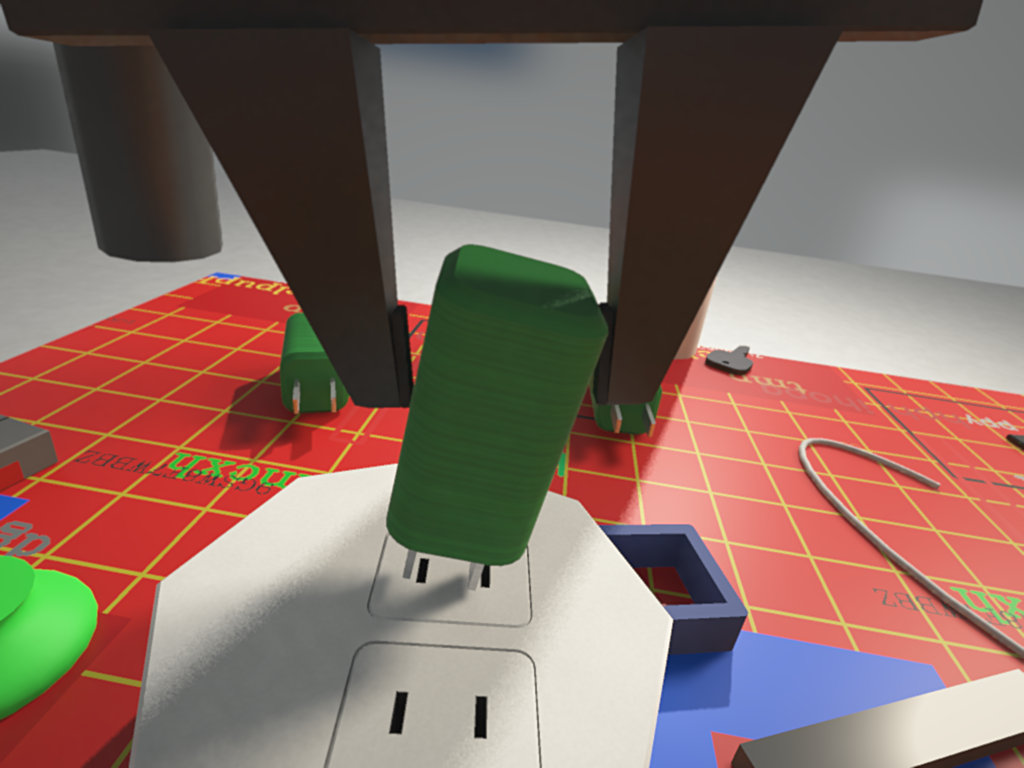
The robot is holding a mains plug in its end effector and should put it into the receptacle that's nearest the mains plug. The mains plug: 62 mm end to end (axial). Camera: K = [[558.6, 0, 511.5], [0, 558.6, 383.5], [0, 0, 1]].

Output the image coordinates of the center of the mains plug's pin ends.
x=440, y=573

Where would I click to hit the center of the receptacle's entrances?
x=454, y=572

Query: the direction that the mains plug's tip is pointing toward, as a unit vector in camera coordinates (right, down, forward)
[-0.26, 0.85, 0.46]

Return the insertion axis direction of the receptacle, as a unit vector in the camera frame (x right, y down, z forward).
[-0.11, 0.89, 0.44]

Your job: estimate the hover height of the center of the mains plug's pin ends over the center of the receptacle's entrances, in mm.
2.1

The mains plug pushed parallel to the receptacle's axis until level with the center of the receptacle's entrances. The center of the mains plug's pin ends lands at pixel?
x=439, y=580

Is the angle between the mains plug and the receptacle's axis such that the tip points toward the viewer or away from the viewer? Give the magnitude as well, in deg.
2.3 degrees away

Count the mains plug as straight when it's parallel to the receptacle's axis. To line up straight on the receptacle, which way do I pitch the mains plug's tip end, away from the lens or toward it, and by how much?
Toward the lens, 2.3°

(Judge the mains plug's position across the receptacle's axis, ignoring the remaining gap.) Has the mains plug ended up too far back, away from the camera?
No

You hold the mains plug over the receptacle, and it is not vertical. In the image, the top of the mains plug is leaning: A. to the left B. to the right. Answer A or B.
B

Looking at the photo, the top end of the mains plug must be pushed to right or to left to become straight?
left

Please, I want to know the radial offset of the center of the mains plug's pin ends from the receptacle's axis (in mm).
3.6
